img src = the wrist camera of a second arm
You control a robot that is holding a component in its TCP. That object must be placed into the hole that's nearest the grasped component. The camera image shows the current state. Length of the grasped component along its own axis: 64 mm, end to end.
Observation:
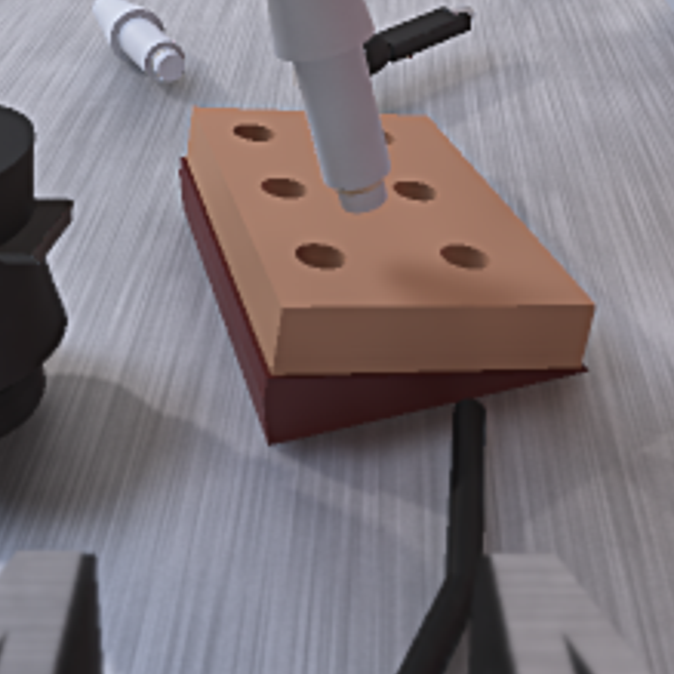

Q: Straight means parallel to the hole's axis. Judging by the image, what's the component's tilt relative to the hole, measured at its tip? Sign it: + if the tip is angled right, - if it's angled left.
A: 21°

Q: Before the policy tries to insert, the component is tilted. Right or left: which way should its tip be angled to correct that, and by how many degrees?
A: Left, 21 degrees
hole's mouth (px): (320, 256)
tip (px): (364, 201)
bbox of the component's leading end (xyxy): [342, 190, 386, 213]
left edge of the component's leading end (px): (342, 205)
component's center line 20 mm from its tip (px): (339, 100)
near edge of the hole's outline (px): (318, 268)
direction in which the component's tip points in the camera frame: [0.24, 0.91, 0.34]
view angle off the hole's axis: 63 degrees
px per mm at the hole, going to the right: 5.5
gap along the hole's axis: 12 mm
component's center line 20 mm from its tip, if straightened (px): (382, 97)
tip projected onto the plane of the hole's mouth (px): (354, 261)
